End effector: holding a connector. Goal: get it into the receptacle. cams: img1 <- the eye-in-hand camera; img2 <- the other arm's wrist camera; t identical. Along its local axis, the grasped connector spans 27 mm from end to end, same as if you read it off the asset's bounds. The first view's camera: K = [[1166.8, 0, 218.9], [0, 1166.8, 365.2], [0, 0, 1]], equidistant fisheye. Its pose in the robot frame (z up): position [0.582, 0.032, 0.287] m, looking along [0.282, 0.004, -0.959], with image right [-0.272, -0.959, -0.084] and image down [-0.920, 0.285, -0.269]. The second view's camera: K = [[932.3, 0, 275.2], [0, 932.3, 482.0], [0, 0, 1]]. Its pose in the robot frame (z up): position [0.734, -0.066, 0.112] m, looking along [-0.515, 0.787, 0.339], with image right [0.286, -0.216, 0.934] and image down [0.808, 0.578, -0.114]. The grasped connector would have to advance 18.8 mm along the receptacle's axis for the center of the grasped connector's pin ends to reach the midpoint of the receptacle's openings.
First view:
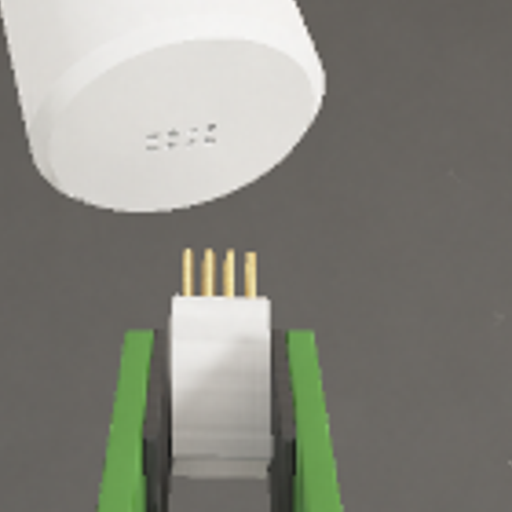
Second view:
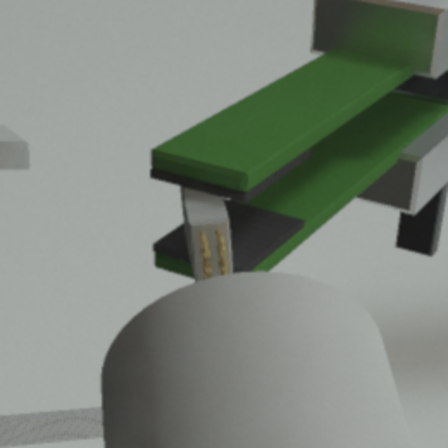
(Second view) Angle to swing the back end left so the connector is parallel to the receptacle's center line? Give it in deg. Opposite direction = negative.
-2
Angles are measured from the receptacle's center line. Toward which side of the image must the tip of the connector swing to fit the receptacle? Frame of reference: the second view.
Left
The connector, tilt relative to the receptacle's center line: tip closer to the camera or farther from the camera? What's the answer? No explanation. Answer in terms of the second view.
Closer
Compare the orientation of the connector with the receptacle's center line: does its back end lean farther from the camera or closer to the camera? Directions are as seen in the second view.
Farther
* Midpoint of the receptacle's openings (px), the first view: x=181, y=139
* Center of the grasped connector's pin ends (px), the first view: x=218, y=258
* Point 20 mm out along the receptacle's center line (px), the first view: x=221, y=266
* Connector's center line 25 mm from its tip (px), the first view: x=219, y=449
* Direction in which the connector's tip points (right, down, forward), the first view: [-0.01, -0.90, 0.43]
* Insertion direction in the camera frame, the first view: [-0.26, -0.87, 0.42]
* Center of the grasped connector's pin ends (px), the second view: x=217, y=276
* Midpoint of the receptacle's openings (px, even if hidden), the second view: x=231, y=370
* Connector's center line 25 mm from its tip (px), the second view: x=200, y=206
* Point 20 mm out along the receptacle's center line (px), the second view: x=215, y=271
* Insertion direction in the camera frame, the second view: [0.15, 0.82, -0.56]
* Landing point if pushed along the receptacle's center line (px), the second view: x=232, y=369
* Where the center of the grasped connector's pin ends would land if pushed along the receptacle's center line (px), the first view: x=181, y=138
